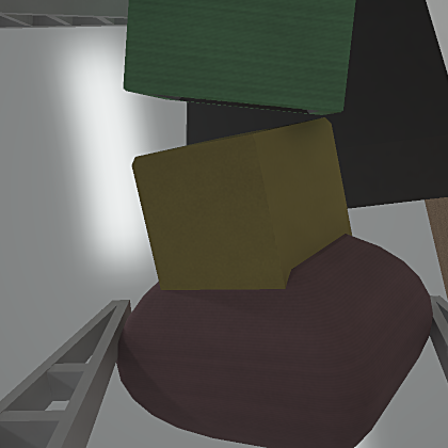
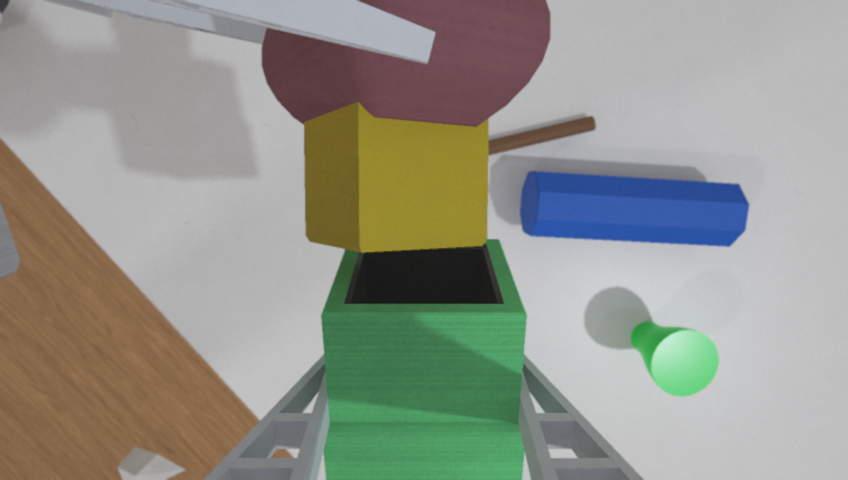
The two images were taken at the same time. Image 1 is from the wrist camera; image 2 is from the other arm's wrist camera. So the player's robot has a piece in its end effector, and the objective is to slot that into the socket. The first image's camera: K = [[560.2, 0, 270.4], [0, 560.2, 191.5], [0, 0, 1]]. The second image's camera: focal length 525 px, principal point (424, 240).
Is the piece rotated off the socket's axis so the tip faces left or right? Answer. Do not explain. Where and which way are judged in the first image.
Left

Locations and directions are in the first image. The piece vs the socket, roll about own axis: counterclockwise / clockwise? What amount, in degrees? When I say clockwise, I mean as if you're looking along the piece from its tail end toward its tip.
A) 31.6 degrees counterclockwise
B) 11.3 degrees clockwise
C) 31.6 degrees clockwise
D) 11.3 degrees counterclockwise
A

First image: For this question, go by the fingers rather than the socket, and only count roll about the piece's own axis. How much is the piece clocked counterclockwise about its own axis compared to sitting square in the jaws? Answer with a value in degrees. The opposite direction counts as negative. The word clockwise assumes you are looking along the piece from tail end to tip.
+31.6

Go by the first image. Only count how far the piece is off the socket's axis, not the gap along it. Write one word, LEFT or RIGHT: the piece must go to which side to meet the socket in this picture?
RIGHT

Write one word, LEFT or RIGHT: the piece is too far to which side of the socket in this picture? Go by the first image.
LEFT

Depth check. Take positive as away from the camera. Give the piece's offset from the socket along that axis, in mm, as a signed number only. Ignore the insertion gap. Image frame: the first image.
-7
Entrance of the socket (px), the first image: (239, 105)
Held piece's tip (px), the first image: (233, 136)
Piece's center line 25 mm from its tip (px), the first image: (258, 254)
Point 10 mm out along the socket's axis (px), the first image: (235, 151)
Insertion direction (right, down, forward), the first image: [0.10, -0.99, -0.12]
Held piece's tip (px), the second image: (392, 243)
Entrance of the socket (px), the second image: (423, 270)
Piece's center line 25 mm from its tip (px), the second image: (392, 128)
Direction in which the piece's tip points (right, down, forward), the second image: [0.00, 1.00, 0.08]
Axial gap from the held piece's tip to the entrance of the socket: 7 mm
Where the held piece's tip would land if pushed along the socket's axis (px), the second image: (393, 270)
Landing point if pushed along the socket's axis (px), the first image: (236, 103)
